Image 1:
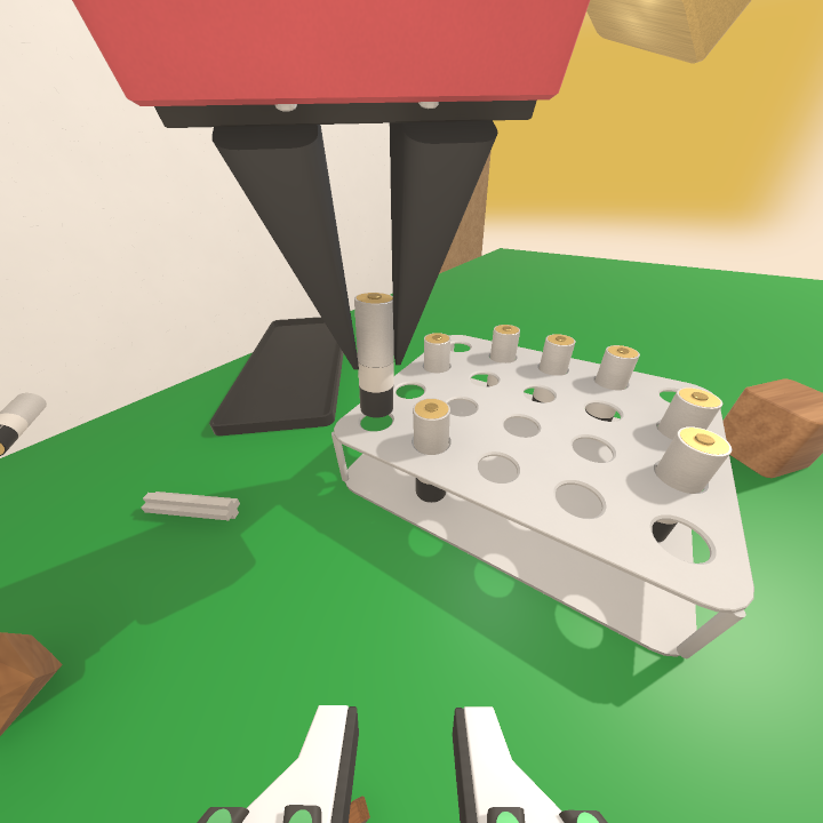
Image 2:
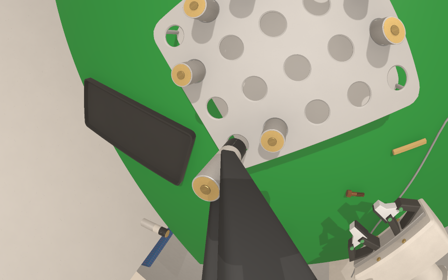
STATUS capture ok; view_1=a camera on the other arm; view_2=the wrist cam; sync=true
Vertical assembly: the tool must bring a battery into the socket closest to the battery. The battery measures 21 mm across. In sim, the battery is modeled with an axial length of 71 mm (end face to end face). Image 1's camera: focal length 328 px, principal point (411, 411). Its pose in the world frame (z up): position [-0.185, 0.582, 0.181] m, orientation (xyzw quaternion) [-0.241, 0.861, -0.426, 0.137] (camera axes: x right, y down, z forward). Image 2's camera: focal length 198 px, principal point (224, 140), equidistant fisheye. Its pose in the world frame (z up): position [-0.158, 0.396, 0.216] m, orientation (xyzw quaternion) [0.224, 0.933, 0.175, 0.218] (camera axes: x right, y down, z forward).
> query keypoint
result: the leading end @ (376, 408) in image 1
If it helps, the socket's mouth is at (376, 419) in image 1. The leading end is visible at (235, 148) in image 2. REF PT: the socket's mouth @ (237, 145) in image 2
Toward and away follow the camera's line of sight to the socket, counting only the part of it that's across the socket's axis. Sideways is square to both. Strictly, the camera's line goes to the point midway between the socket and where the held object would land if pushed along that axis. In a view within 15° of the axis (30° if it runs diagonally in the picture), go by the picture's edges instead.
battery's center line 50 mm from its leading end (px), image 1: (375, 334)
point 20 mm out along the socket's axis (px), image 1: (373, 394)
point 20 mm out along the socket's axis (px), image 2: (231, 154)
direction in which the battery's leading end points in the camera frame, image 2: [0.33, -0.35, 0.88]
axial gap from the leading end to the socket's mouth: 0.0092 m
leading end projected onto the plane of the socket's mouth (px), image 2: (238, 144)
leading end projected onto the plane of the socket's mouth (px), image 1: (378, 419)

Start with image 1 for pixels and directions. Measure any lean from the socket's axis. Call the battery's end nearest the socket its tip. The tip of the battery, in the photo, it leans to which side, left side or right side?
left

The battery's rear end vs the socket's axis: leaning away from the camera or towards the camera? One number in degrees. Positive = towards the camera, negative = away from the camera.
-2

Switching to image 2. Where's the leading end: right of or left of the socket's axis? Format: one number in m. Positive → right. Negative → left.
0.0001

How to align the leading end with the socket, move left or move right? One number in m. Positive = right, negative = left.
-0.0001

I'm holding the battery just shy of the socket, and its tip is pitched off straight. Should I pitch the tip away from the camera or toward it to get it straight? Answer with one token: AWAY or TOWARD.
TOWARD
